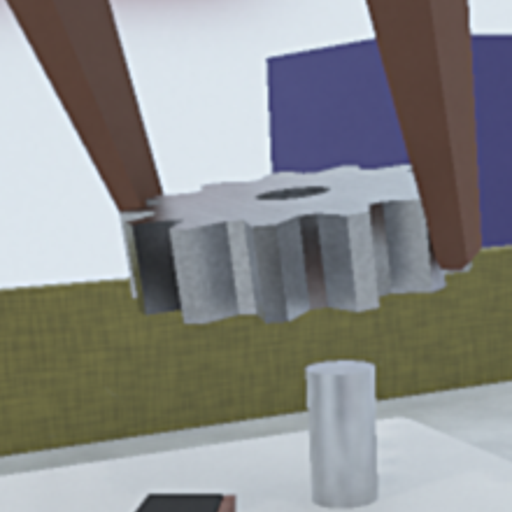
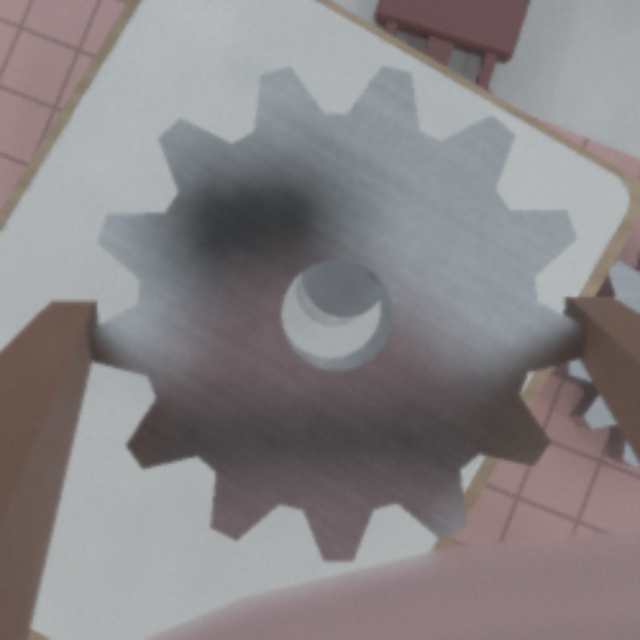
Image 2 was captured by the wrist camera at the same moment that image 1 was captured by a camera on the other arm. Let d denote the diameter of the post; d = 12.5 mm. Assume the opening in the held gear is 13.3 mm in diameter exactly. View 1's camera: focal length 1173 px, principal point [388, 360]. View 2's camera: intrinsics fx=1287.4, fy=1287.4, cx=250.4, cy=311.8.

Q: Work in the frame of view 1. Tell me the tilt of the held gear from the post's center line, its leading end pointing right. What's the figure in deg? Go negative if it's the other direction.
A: +4
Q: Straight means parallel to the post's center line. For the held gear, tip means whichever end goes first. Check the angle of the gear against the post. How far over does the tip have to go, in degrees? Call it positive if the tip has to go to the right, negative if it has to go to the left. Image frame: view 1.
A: -4°
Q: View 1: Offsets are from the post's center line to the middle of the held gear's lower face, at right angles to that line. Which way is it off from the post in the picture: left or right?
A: Left
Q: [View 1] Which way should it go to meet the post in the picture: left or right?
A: Right
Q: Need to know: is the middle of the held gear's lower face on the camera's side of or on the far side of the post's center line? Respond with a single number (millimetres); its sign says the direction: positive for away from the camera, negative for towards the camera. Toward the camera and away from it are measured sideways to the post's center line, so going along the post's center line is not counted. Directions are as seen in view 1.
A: -2.9
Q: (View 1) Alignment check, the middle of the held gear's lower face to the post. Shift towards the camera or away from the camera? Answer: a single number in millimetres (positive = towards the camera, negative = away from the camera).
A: -2.9
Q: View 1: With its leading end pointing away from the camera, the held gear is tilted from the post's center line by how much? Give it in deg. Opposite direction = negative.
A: +6
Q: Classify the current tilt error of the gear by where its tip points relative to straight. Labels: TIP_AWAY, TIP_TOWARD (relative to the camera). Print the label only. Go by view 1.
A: TIP_AWAY
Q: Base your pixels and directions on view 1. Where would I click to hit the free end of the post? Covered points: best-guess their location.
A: [340, 367]
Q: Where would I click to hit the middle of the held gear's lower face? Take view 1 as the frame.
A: [303, 277]
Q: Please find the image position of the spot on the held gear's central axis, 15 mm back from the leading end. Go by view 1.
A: [292, 193]
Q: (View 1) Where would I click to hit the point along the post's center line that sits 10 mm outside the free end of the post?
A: [338, 313]
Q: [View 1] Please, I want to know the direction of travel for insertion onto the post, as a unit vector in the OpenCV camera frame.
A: [0.03, 0.98, 0.19]
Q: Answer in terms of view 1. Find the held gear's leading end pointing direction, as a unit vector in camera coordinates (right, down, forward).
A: [0.10, 0.95, 0.29]
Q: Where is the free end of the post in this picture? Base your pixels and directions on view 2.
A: [345, 274]
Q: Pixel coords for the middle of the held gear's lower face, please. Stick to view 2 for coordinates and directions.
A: [330, 307]
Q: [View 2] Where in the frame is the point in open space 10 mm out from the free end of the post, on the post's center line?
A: [350, 268]
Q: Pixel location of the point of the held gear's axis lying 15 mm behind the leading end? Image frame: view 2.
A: [337, 315]
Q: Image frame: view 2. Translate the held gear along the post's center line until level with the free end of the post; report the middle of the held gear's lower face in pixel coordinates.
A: [322, 315]
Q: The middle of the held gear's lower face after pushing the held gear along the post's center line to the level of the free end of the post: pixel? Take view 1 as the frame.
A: [307, 371]
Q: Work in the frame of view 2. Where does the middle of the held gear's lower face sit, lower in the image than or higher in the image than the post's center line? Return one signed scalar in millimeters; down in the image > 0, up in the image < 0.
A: +5.9
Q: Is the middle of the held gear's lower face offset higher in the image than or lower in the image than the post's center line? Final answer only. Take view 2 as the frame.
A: lower
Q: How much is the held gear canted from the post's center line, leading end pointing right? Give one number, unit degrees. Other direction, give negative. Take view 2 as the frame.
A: 0
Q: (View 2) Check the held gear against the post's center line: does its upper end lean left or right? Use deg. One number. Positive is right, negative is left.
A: 0
